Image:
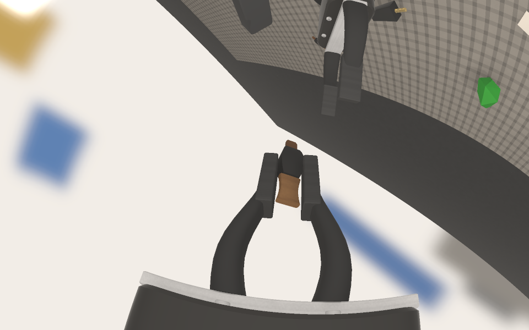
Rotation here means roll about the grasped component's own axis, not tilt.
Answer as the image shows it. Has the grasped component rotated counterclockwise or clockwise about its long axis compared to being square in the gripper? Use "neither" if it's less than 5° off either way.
Clockwise

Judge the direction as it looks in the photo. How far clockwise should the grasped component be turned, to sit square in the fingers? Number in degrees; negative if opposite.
-20
